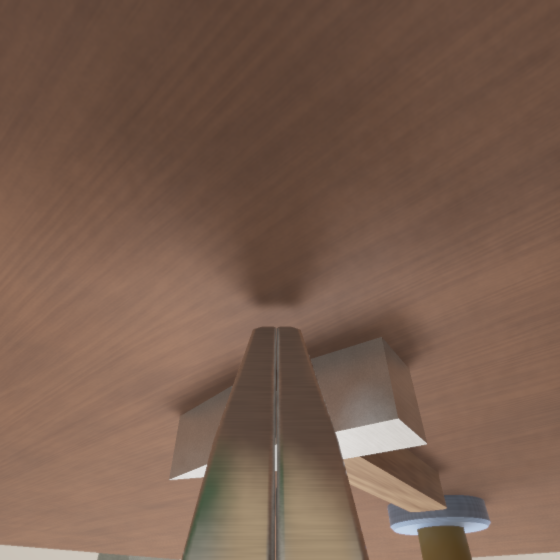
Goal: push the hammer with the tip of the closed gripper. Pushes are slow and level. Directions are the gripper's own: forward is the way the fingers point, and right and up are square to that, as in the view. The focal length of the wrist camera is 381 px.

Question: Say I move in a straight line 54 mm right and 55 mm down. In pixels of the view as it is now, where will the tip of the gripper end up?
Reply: (401, 400)

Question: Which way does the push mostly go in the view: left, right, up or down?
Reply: right

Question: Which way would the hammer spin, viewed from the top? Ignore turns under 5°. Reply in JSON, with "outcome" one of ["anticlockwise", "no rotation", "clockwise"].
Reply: {"outcome": "clockwise"}

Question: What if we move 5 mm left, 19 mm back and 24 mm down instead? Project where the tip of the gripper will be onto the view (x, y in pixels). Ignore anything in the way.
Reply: (261, 415)
